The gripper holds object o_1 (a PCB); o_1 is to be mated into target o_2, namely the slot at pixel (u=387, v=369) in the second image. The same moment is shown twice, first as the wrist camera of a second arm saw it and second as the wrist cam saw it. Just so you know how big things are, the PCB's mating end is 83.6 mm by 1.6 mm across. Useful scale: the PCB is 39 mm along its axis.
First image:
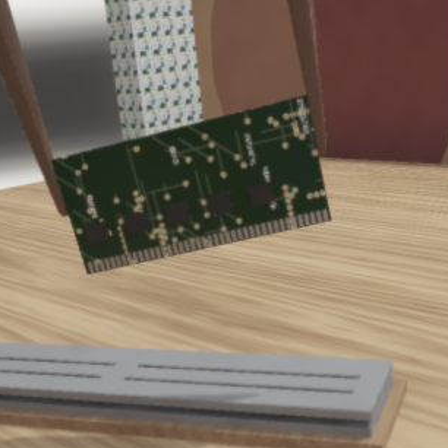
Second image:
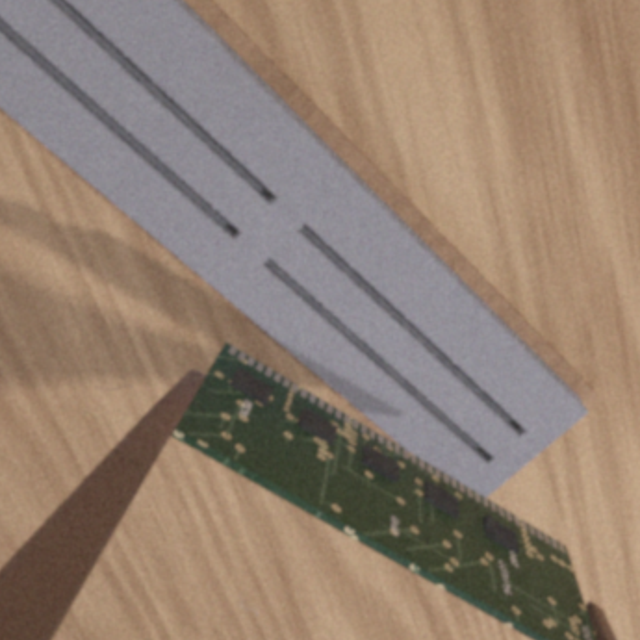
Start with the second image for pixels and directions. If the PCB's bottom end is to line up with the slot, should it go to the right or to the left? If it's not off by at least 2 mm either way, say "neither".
neither
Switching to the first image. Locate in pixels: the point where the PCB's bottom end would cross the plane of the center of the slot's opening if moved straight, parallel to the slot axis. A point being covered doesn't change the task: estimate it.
(219,380)
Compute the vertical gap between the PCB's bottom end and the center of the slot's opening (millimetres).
47
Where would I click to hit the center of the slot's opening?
(231,384)
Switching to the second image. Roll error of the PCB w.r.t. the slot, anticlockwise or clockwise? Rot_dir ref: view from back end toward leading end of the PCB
Anticlockwise
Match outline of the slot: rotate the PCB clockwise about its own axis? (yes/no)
Yes
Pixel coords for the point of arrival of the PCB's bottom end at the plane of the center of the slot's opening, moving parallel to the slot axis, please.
(381,348)
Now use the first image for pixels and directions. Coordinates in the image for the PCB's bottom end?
(205,248)
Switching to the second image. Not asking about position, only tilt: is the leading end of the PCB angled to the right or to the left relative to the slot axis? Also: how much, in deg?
5 deg right
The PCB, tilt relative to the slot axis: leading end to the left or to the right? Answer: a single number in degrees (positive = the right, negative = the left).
+5
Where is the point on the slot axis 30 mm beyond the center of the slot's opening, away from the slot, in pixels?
(400,430)
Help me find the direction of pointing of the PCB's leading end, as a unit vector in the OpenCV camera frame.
[-0.05, -0.30, 0.95]
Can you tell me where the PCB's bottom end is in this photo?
(402,451)
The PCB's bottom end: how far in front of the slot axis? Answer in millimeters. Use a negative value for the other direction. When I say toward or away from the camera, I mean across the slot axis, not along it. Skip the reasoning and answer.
+6
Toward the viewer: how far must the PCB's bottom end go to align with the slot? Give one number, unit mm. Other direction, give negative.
-6
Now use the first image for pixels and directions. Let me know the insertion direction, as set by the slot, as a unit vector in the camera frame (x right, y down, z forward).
[0.09, 0.91, 0.40]
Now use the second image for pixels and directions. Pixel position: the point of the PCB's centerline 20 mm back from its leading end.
(402,501)
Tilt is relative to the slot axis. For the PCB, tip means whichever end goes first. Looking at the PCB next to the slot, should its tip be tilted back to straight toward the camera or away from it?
Its tip should be tilted back toward the camera.
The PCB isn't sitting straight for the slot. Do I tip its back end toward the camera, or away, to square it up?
Away
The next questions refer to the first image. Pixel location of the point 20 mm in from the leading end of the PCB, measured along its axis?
(190,187)
